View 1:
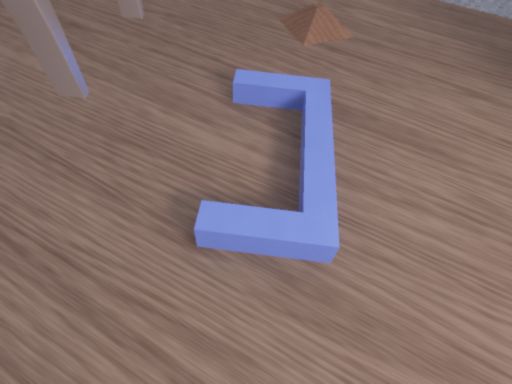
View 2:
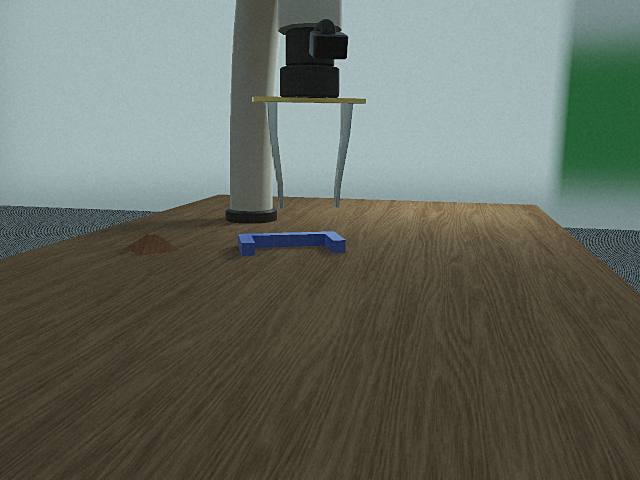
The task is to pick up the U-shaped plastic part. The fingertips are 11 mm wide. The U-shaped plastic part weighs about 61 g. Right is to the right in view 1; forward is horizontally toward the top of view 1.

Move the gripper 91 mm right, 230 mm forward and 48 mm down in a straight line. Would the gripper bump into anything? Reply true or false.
false
